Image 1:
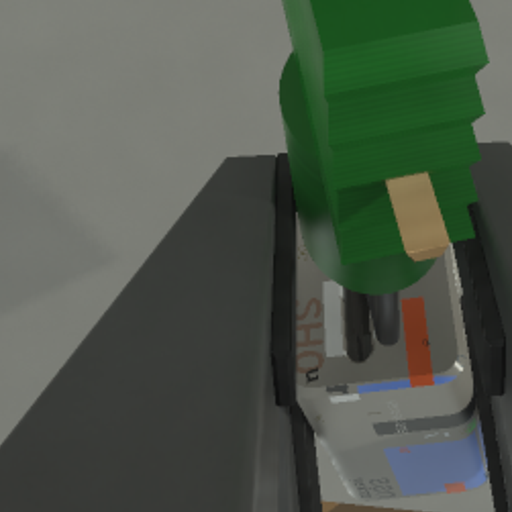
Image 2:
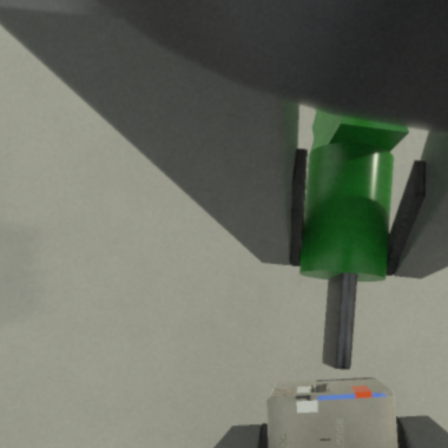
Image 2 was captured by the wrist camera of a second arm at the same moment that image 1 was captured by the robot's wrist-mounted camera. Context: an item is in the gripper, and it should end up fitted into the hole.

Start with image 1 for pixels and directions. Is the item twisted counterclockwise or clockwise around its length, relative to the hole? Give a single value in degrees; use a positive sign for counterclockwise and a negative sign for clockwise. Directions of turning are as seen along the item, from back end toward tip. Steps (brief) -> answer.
Across its tip, its midline runs from (364, 290) to (386, 285)
Matched to the hole, that would run from (364, 288) to (386, 287)
So it's rolled about 9° counterclockwise
Answer: 9
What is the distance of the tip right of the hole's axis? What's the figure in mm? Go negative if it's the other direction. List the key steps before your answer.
Tip at (375, 287), hole at (355, 298)
Gap along the axis ≈ 4.4 mm
Pushed straight in, it lands at (380, 302)
Its miss has a component of 22.7 px right
Scale that way ≈ 6.94 px/mm
Offset = 22.7 / 6.94 = 3.3 mm
Answer: 3.3
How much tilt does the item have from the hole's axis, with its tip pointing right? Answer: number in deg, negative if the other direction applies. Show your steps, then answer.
Tip at (375, 287)
50 mm back along its center line: (361, 60)
If it were straight, that would be at (300, 68)
The difference has a component of 59.6 px right
At about 9.46 px/mm, that's 59.6 / 9.46 = 6.3 mm
Its back end leans asin(6.3 / 50) = 7° that way, so its tip points left
Answer: -7
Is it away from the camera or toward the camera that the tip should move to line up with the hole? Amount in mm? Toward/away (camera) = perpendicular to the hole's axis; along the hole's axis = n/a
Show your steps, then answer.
Image 1: tip at (375, 287), hole at (355, 298)
Image 2: tip at (335, 366), hole at (319, 387)
Let g be the gap along the axis, d the offset away from image 1's camera, and s the offset to the right in image 1
s ≈ 3.3 mm
In image 1 it looks 0.3 mm out along the axis: 0.46 g + 0.89 d - 0.02 s = 0.3
In image 2 it looks 4.3 mm out along the axis: 0.99 g + 0.1 d + 0.03 s = 4.3
Solving: g = 4.4 mm, d = -1.9 mm
Answer: Away, 1.9 mm
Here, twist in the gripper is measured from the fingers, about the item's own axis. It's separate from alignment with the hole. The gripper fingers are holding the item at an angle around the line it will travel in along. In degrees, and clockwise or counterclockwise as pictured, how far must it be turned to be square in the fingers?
9 degrees, clockwise
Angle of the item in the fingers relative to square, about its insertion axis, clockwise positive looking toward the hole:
-9°
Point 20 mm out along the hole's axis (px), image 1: (328, 228)
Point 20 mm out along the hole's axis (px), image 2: (314, 294)
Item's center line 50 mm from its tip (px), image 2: (352, 136)
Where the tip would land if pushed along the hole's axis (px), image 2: (336, 387)
